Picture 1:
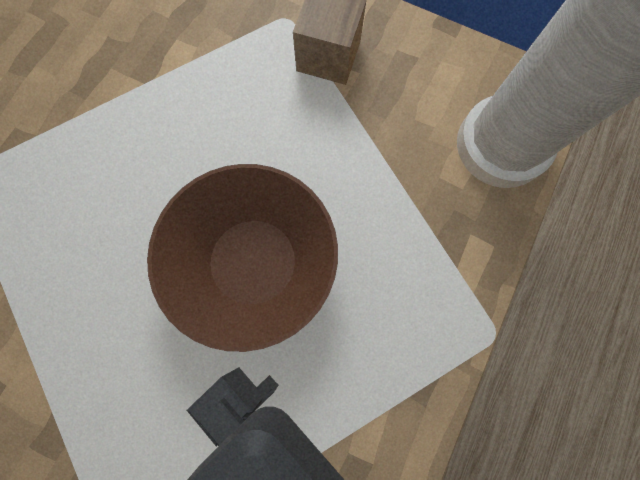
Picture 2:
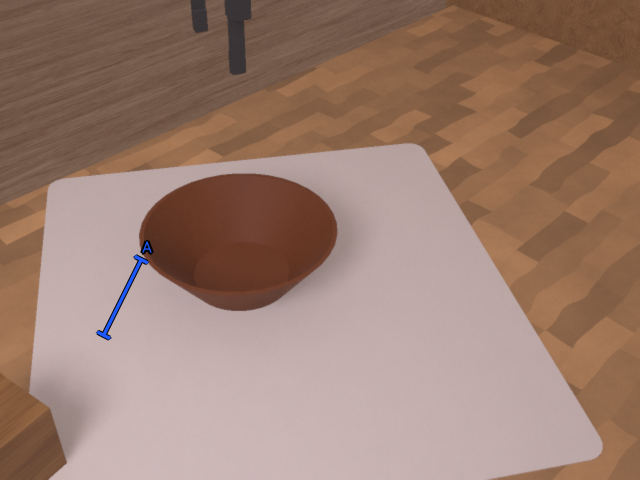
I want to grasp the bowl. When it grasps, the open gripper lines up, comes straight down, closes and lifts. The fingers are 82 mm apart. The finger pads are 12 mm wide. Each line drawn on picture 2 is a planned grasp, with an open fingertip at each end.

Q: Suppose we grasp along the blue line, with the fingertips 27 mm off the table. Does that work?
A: No.
